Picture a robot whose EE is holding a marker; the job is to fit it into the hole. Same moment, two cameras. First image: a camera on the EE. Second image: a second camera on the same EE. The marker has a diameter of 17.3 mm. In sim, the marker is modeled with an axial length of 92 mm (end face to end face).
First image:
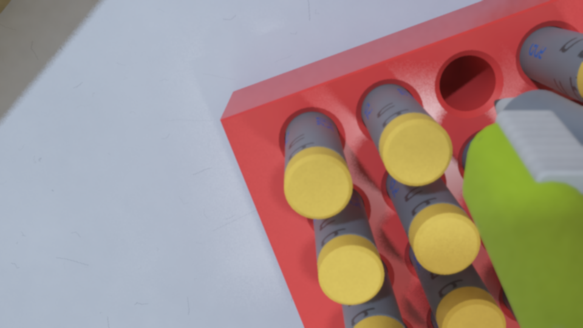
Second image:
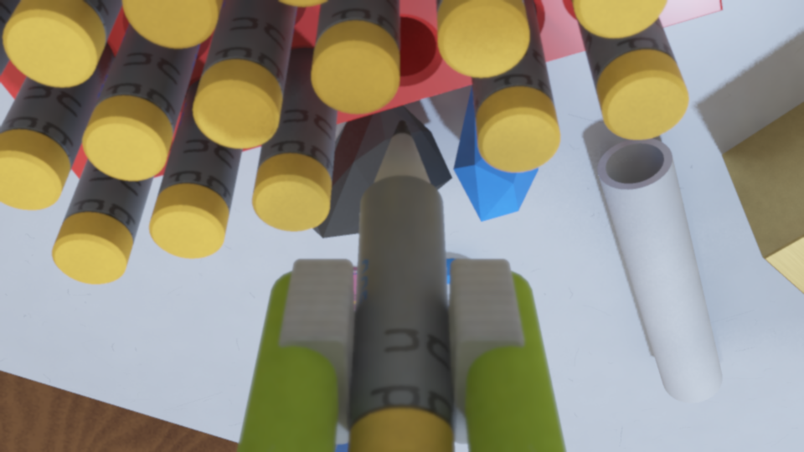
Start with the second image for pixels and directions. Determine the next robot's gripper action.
It's lined up and straight, so guide it straight in.
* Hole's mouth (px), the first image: [469, 84]
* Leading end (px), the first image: [497, 102]
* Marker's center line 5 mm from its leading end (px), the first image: [502, 106]
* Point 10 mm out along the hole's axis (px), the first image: [477, 90]
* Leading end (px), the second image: [402, 123]
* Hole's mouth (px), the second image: [401, 51]
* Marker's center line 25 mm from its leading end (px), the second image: [402, 196]
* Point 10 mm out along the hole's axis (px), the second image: [401, 74]
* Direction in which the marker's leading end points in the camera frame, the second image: [0.00, -0.70, 0.72]
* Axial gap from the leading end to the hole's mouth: 29.5 mm
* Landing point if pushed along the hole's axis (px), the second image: [402, 51]
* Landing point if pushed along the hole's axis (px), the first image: [468, 84]
